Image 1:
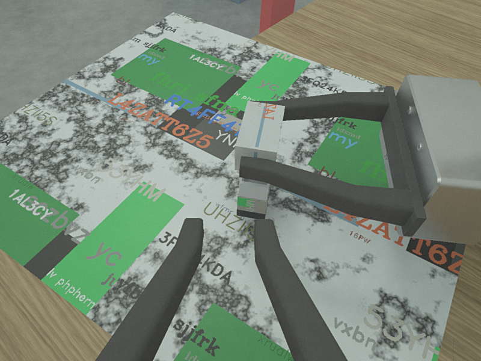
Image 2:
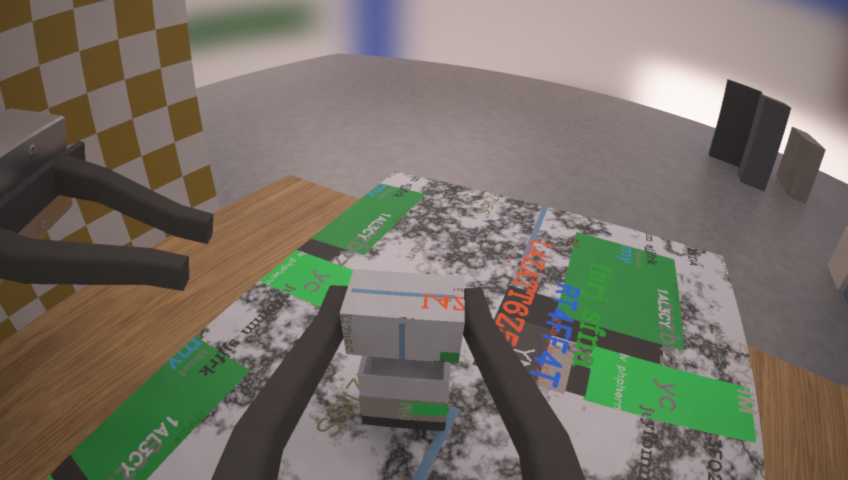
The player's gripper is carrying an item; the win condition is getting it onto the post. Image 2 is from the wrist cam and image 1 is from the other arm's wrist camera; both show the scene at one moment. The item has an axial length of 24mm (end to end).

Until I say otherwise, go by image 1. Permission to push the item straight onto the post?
Yes. It's lined up and straight, so slide it straight on.

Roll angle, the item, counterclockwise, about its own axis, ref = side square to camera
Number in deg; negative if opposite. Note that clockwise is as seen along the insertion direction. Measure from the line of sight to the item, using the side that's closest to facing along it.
-5

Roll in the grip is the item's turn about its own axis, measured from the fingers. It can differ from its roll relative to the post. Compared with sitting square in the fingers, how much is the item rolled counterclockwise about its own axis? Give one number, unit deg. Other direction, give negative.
-4
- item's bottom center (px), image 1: (258, 149)
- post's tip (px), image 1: (258, 164)
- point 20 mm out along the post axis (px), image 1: (259, 146)
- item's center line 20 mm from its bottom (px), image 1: (261, 129)
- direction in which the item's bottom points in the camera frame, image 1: [-0.02, 0.63, 0.78]
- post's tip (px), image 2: (405, 361)
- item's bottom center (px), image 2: (405, 335)
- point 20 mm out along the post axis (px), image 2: (405, 331)
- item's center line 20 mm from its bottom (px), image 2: (405, 301)
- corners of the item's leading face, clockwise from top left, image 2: (357, 310), (458, 317), (458, 363), (346, 354)
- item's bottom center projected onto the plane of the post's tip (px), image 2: (405, 360)
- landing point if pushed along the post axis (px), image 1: (257, 165)
